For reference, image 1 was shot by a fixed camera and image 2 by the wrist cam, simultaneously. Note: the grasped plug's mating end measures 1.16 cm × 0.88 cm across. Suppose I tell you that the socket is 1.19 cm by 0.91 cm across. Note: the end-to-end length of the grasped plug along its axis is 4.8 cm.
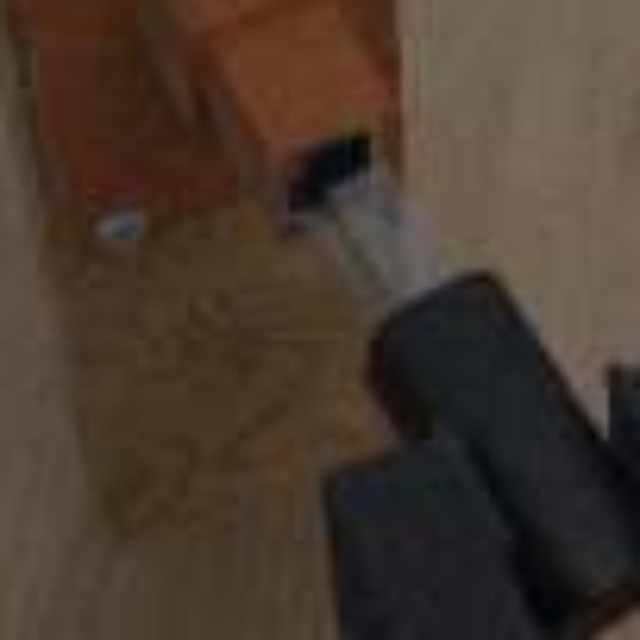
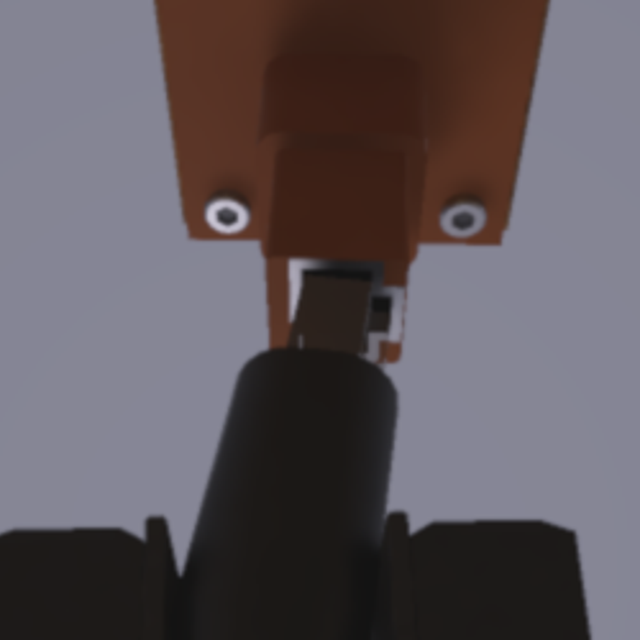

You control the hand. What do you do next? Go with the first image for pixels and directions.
Tilt the grasped plug's back end 2° to the left and 11° nearer to the camera, pivoting on its tip. Shift the grasped plug 0.0007 m nearer to the camera. Then guide it straight in.
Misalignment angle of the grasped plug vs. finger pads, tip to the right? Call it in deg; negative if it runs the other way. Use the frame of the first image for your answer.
-9
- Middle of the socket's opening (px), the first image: (339, 179)
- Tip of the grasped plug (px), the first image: (351, 203)
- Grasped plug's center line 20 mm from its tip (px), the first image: (455, 366)
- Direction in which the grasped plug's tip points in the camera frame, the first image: [-0.53, -0.78, 0.34]
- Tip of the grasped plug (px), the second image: (334, 327)
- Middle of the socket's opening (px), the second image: (335, 313)
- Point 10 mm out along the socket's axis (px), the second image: (333, 388)
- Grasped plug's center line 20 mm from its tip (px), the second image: (308, 462)
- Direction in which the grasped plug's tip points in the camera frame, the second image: [0.14, -0.74, 0.66]
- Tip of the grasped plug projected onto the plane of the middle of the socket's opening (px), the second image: (335, 307)
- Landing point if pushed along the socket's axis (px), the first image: (339, 183)
